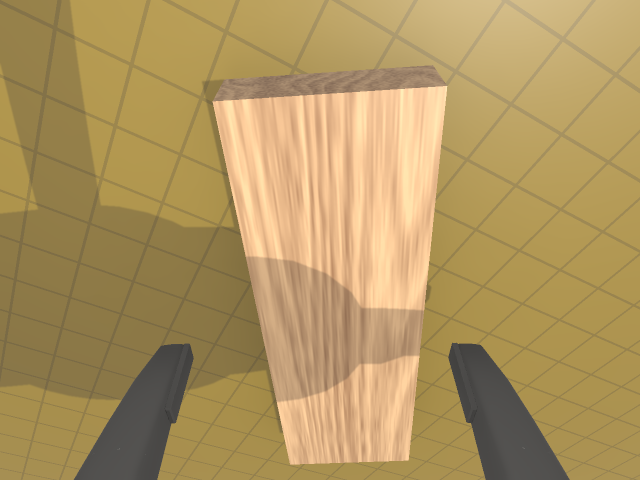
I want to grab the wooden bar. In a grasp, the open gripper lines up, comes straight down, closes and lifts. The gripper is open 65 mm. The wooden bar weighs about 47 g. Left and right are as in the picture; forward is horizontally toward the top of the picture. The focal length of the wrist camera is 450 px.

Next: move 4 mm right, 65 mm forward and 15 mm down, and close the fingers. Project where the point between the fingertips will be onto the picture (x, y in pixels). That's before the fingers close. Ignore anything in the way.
[344, 68]

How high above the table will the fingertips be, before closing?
7 mm

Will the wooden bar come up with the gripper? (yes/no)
no
